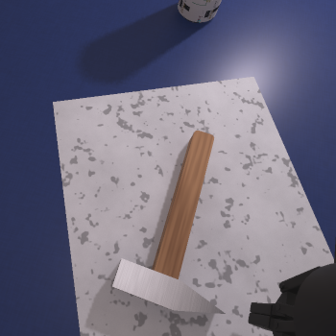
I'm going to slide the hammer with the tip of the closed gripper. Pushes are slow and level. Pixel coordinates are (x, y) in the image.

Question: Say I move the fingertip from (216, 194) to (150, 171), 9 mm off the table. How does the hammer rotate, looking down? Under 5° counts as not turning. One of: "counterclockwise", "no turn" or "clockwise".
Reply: counterclockwise
